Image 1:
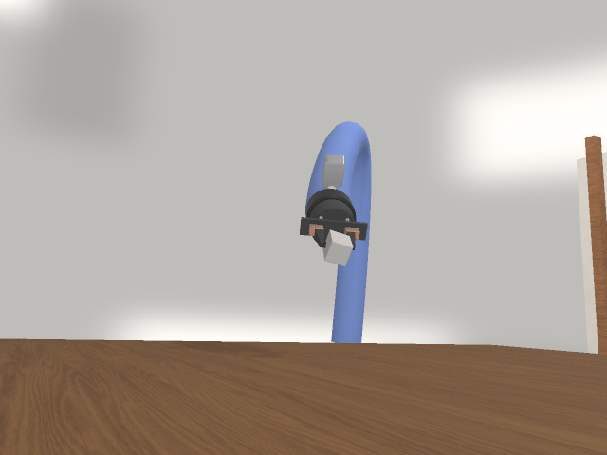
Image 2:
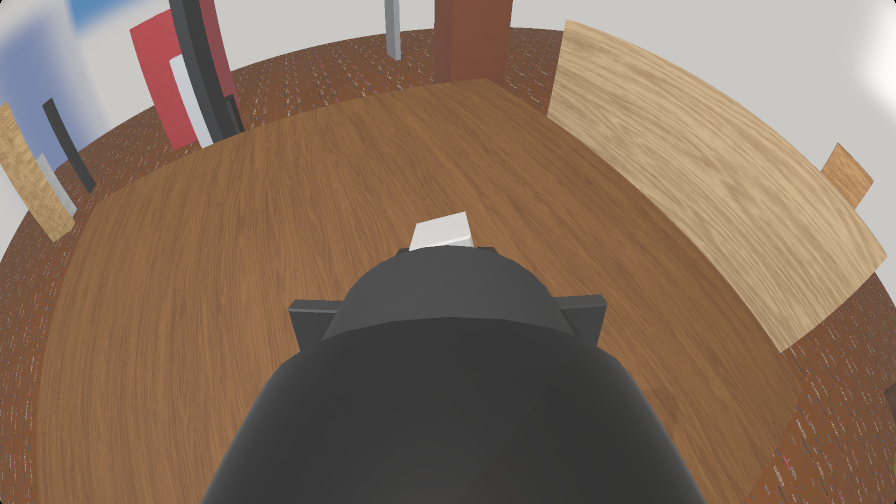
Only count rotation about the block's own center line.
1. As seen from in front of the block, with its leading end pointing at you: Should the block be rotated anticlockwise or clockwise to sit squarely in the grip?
Anticlockwise
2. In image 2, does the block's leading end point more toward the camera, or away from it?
Away
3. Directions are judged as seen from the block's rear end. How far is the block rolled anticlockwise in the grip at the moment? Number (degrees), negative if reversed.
14
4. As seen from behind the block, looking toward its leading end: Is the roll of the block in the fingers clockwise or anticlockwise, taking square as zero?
Anticlockwise
